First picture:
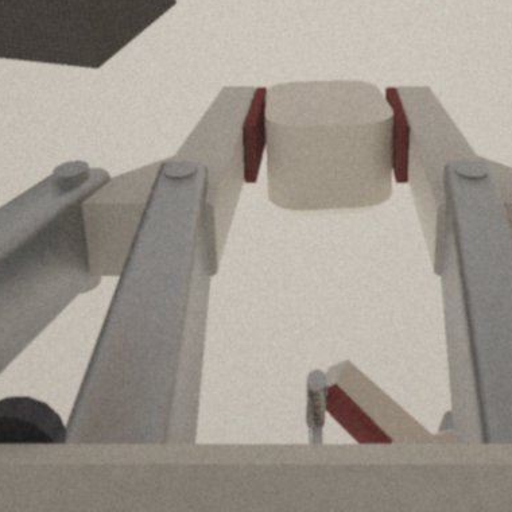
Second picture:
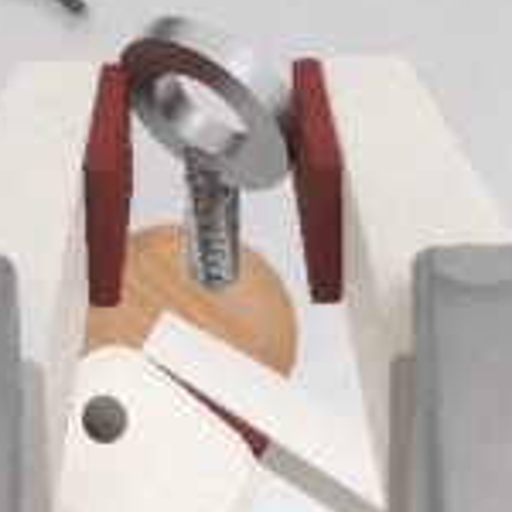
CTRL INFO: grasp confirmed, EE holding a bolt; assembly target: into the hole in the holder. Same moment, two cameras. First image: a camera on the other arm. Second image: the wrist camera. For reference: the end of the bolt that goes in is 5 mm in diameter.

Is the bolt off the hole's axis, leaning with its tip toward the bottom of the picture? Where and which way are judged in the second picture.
yes
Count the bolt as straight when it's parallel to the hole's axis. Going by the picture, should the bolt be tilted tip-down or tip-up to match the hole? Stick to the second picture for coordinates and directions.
tip-up
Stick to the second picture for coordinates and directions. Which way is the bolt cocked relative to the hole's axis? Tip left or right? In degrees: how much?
right, 16°
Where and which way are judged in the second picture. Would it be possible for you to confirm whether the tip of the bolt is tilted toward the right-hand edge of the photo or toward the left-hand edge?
It is tilted toward the right-hand edge.
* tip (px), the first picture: (317, 379)
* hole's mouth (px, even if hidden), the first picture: (316, 171)
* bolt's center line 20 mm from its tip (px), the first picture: (315, 420)
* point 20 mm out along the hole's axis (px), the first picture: (316, 253)
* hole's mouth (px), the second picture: (105, 418)
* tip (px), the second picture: (215, 271)
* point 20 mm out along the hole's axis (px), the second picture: (142, 377)
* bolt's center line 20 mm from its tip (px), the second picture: (211, 147)
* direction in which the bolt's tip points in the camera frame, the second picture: [0.04, 0.71, 0.70]
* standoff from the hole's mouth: 54.5 mm
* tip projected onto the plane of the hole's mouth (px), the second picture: (95, 408)
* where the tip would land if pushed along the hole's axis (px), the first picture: (314, 167)
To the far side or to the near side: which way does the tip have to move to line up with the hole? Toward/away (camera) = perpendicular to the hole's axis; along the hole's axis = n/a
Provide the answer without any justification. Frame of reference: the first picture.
near side
